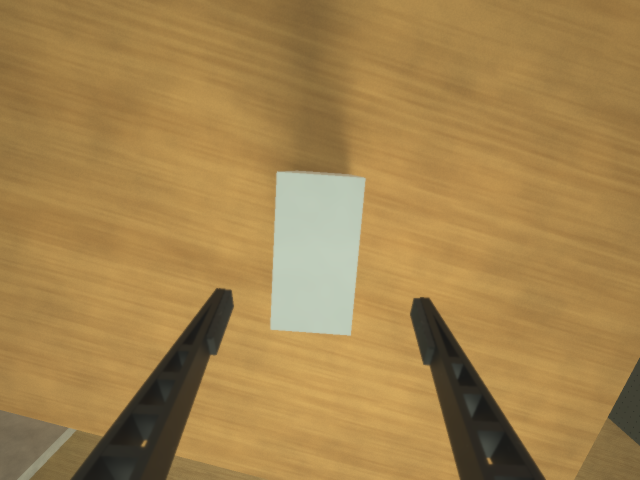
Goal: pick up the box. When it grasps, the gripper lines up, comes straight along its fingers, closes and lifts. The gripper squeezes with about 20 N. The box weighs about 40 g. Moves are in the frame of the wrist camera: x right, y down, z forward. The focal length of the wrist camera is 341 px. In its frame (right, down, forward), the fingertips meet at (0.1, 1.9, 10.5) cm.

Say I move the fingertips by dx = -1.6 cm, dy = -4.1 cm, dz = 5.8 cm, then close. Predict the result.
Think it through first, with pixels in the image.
Open fingertips: (230, 192) and (345, 196)
Their height above the table: 4.3 cm
Way in: a finger hits the box at (358, 256).
Answer: A finger hits the box on the way in.
